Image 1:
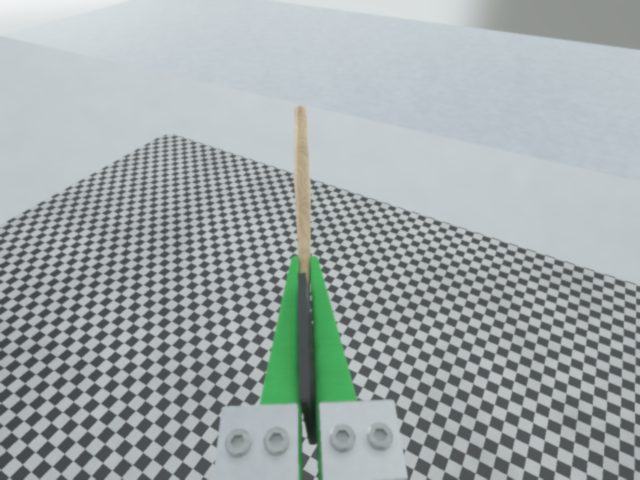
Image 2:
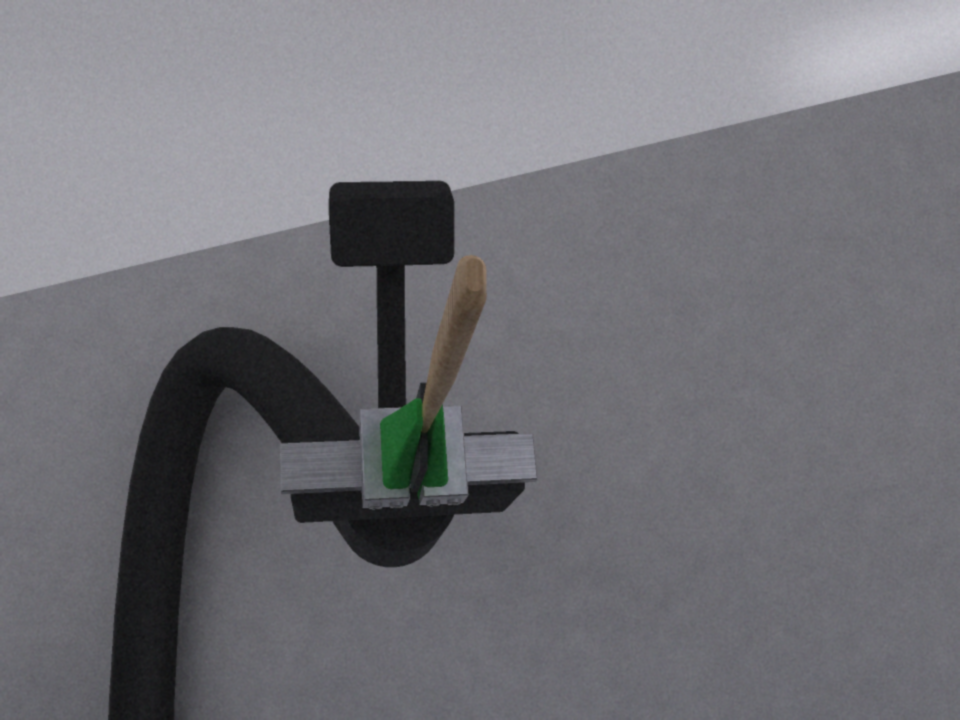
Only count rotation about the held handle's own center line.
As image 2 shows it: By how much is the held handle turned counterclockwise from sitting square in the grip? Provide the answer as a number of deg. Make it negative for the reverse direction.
-4
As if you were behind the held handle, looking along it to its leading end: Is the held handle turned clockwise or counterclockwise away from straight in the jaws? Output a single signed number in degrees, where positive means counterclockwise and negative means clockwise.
4
